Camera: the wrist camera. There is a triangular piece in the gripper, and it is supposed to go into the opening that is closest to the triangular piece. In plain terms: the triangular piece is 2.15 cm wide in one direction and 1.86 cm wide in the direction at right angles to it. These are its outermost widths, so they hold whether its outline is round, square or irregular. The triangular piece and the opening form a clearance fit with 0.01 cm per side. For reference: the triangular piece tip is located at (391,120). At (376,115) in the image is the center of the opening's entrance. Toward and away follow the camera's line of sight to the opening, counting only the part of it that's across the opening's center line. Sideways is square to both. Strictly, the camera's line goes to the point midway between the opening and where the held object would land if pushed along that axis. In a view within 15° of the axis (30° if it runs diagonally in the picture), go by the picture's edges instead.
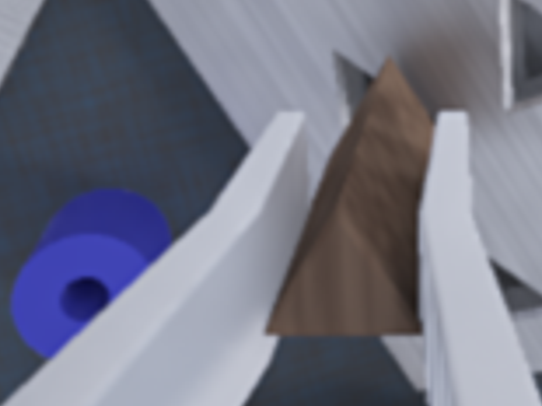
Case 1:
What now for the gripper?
Tilt the triangular piece's tail end 10° to the left and 20° away from the viewer, pivoting on its leading end. Twist it 30° anticlockwise, as seen from its tail end. Shift the triangular piece 2.6 mm to the left and 5.1 mm away from the viewer. Then guide it straight in.
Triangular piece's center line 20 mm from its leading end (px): (373,183)
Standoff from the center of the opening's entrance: 3.5 mm
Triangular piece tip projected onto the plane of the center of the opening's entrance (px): (400,107)
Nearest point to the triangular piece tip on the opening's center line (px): (366,127)
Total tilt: 22°
